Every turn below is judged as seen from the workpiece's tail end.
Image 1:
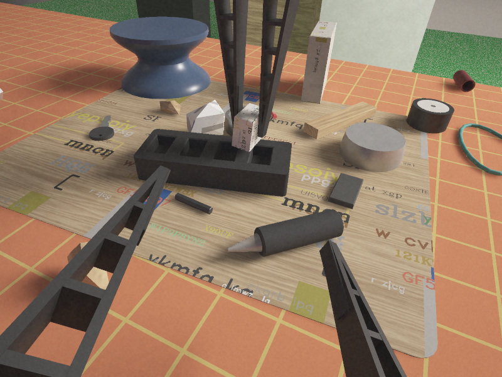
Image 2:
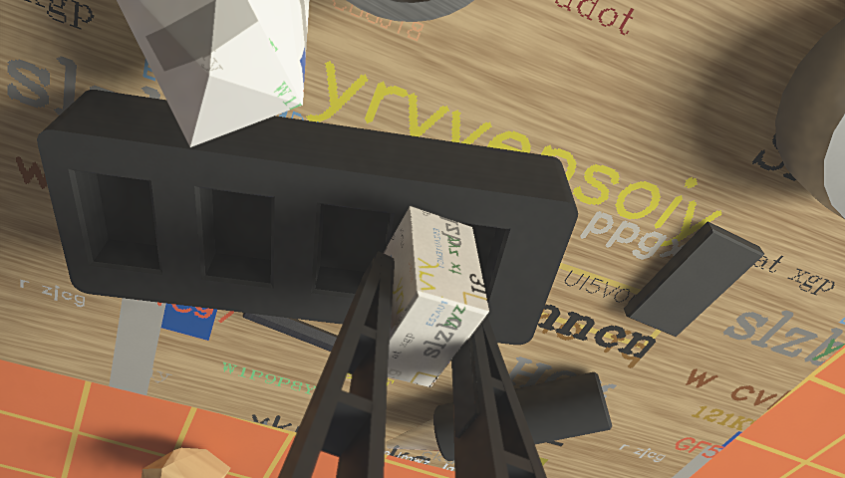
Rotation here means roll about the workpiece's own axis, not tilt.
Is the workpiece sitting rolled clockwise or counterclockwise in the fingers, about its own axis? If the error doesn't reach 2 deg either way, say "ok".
Counterclockwise
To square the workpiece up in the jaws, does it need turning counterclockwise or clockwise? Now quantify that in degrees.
Clockwise, 2.9 deg
